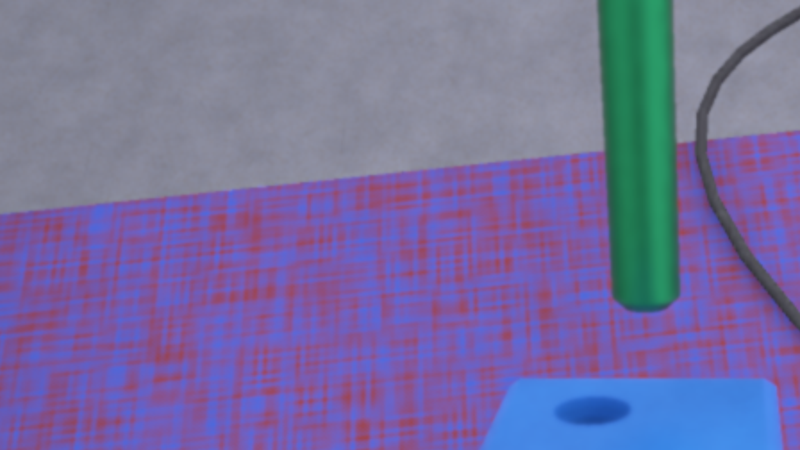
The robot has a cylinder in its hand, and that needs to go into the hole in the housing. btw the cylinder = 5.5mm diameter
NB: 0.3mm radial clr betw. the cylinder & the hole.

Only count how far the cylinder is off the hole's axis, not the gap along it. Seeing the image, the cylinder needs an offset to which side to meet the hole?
The left

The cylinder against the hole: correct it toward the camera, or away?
toward the camera

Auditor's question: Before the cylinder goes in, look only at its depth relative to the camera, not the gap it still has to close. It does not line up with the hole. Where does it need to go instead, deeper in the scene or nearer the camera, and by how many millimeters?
Nearer the camera, 6 mm

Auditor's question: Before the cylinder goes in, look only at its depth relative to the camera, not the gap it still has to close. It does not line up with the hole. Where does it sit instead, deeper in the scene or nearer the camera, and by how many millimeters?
Deeper in the scene, 6 mm
